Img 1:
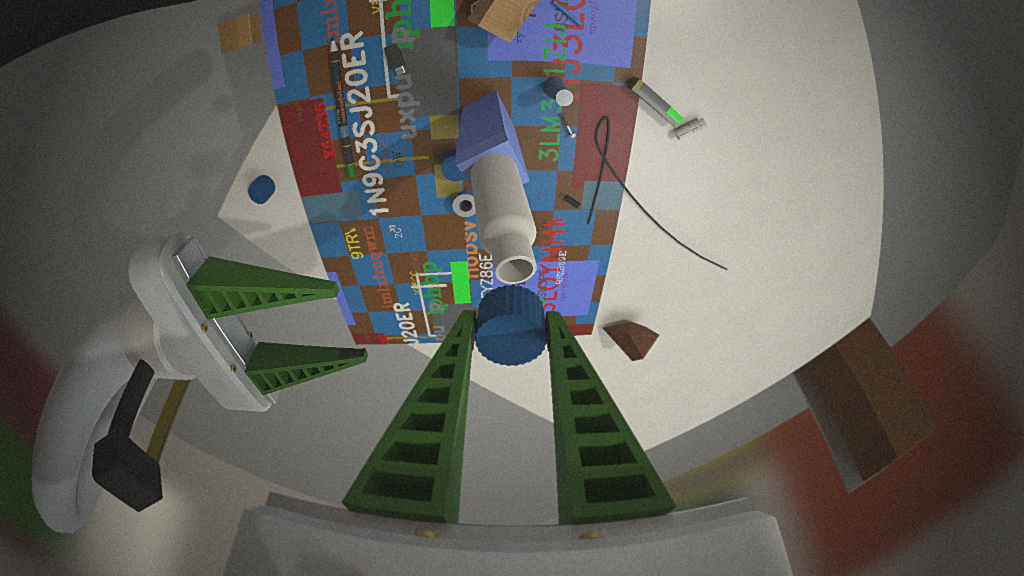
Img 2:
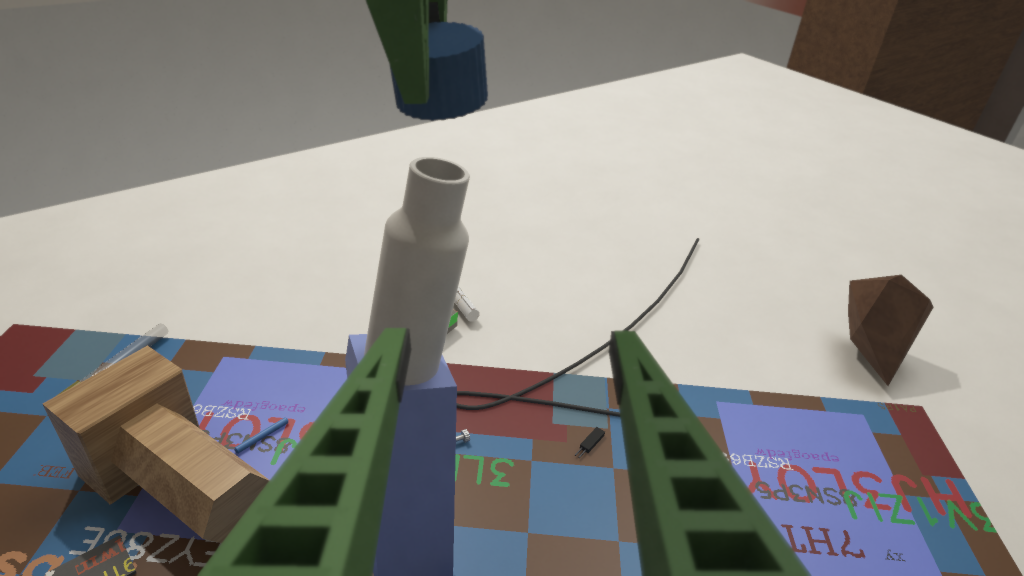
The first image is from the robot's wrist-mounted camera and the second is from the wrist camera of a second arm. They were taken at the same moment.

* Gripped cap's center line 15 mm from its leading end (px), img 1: (510, 337)
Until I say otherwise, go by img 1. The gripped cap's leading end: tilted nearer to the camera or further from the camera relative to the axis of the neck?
Further
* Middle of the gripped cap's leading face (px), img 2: (442, 99)
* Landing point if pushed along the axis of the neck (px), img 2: (427, 173)
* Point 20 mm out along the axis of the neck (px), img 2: (452, 108)
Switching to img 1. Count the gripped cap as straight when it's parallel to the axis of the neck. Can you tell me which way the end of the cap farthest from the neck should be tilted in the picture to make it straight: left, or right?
Right
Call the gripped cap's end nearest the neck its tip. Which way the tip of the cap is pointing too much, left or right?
It points too much to the right.
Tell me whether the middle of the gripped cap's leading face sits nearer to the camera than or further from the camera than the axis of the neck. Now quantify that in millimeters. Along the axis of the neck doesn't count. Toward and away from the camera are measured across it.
Nearer, 4 mm
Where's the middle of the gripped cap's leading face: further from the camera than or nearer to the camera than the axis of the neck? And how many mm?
Nearer, 4 mm
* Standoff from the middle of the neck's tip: 24 mm
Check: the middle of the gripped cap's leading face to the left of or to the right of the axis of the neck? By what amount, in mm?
Left, 5 mm
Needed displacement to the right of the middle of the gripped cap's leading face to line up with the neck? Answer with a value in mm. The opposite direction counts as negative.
5
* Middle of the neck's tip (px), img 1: (515, 271)
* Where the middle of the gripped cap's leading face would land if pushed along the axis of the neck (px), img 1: (502, 267)
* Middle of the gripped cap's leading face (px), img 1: (511, 311)
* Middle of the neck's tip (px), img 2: (440, 169)
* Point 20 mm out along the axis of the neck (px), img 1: (523, 306)
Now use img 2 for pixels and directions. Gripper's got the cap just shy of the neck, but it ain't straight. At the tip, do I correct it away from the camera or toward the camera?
Toward
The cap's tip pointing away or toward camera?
away
